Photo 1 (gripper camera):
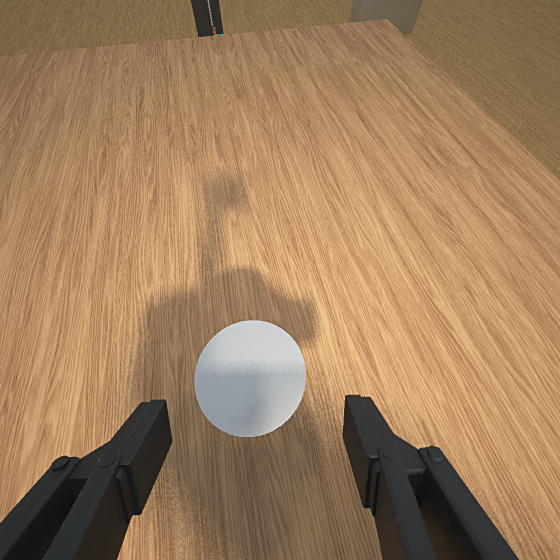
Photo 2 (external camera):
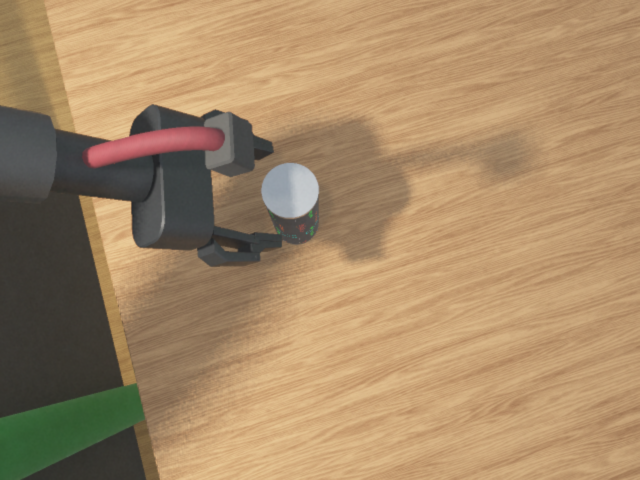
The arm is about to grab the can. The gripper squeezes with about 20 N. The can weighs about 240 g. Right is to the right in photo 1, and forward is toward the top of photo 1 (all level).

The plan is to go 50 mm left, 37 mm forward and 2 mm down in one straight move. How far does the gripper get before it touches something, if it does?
About 21 mm
